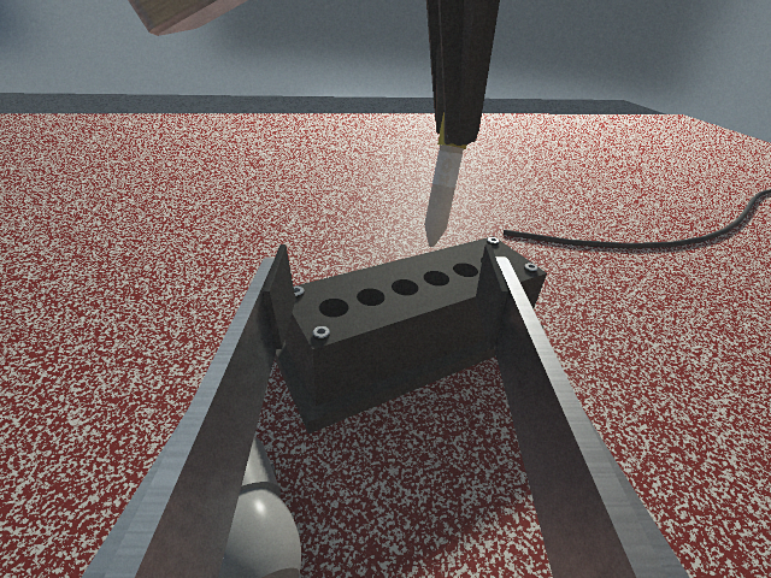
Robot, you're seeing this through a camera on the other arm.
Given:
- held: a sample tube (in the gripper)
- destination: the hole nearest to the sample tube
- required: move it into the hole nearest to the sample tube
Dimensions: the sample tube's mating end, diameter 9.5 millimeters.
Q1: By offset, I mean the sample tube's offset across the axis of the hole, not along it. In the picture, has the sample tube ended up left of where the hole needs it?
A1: Yes
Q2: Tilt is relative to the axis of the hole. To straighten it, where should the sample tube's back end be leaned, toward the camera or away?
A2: It should be leaned toward the camera.
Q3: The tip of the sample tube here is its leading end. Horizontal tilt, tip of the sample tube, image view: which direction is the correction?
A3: Right
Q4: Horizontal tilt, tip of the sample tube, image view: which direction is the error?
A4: Left
